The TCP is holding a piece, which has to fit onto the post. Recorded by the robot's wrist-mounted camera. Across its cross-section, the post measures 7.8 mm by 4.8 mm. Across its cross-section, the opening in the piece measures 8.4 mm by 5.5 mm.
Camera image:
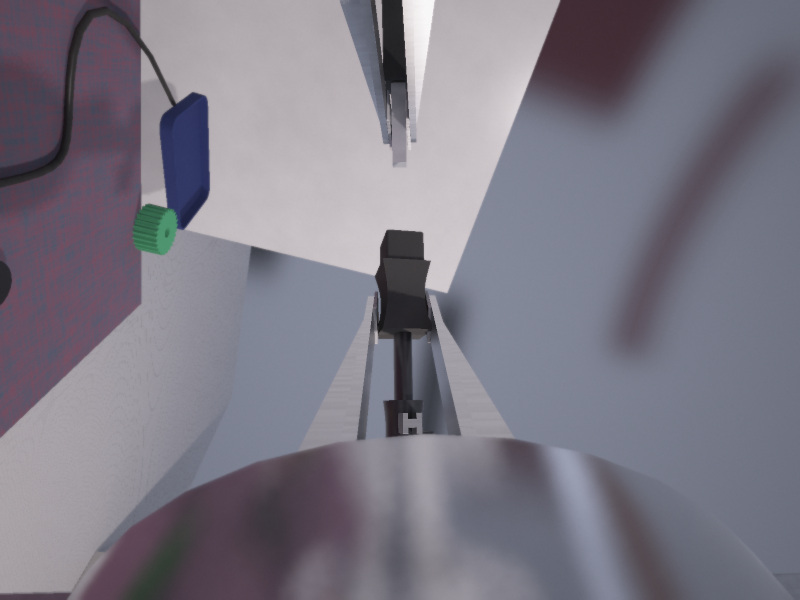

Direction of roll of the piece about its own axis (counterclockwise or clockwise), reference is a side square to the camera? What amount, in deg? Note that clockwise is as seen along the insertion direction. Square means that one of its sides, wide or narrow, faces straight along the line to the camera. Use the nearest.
Clockwise, 12°
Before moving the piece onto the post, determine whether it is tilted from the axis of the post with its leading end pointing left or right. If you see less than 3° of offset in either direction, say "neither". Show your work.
Leading end at (400, 239)
50 mm back along its center line: (403, 383)
If it were straight, that would be at (403, 377)
The difference has a component of 0.1 px left
At about 2.91 px/mm, that's 0.1 / 2.91 = 0.0 mm
Its tail end leans asin(0.0 / 50) = 0° that way
Answer: neither
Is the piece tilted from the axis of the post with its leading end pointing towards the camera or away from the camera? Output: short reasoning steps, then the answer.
If it were straight, the piece would be seen about 87° from end-on
It's seen about 66° from end-on
Its tail end leans 87 - 66 = 21° towards the camera, so its leading end points away from the camera
Answer: Away
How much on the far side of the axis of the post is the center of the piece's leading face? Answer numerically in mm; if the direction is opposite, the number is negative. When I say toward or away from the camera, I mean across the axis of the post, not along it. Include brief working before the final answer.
Leading end at (400, 239), post at (399, 165)
Gap along the axis ≈ 25.8 mm
Pushed straight on, it lands at (399, 164)
Its miss has a component of 0.1 px towards the camera
Scale that way ≈ 0.69 px/mm
Offset = 0.1 / 0.69 = 0.1 mm
Answer: -0.1
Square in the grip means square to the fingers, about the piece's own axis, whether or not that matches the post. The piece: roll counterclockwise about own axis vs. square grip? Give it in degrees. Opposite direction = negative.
-11
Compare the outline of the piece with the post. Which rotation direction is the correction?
Counterclockwise
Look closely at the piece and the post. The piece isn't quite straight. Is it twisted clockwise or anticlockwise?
clockwise
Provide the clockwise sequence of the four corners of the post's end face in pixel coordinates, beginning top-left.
(392, 162), (406, 162), (406, 167), (392, 167)
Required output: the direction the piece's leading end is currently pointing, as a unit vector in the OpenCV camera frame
[-0.01, -0.96, 0.26]
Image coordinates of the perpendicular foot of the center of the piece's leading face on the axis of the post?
(400, 239)
